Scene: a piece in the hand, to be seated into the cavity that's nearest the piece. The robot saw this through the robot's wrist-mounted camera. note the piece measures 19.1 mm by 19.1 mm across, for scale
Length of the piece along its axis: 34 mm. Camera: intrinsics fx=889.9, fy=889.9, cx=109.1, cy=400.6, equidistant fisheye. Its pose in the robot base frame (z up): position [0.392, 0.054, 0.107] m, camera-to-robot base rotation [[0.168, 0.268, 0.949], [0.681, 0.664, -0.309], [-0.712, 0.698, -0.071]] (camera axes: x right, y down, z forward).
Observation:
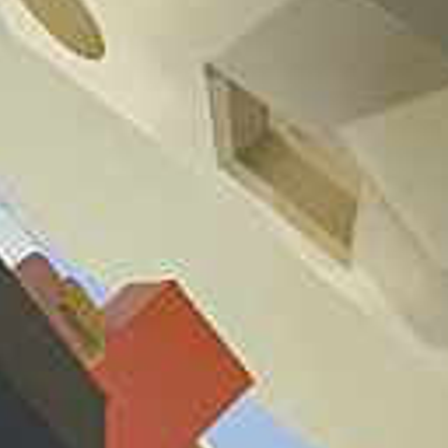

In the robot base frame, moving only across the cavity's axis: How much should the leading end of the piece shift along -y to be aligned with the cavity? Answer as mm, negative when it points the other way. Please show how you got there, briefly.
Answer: Move down in the image ≈ -7.1 mm, along [0.33, 0.94, 0.00]
Move farther from the camera ≈ -12.3 mm, along [0.94, -0.33, 0.00]
y: -7.1 × 0.94 + -12.3 × -0.33 = -2.6 mm
=> 2.6
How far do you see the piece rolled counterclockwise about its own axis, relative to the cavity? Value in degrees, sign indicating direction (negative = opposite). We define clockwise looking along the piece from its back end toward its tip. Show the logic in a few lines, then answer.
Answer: Across its tip, its midline runs from (152, 282) to (227, 373)
Matched to the cavity, that would run from (147, 290) to (235, 368)
So it's rolled about 34° clockwise
=> -34
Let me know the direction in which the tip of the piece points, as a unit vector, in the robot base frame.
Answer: [0.08, -0.01, -1.00]
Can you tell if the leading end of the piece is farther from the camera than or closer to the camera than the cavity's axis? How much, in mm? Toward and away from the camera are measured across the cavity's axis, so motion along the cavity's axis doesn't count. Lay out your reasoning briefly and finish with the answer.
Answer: Tip at (190, 328), cavity at (282, 171)
Gap along the axis ≈ 22.9 mm
Pushed straight in, it lands at (294, 227)
Its miss has a component of 30.1 px farther from the camera
Scale that way ≈ 2.44 px/mm
Offset = 30.1 / 2.44 = 12.3 mm
=> 12.3 mm farther
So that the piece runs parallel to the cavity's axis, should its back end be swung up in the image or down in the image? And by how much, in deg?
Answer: 1° down
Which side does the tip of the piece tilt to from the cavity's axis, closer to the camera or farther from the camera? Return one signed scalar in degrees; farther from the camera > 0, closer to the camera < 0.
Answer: 4
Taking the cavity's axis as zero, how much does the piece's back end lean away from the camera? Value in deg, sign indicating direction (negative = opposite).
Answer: -4
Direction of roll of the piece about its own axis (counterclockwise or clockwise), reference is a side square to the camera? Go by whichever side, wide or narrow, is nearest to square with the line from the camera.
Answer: Clockwise
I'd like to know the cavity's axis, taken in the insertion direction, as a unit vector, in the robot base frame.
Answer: [0.00, 0.00, -1.00]
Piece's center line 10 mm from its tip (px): (142, 374)
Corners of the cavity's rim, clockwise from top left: (215, 76), (354, 179), (341, 259), (224, 165)
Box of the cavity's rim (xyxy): [215, 76, 354, 259]
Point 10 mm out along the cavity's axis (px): (234, 217)
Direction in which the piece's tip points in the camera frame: [0.72, -0.68, 0.15]
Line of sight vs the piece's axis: 75°
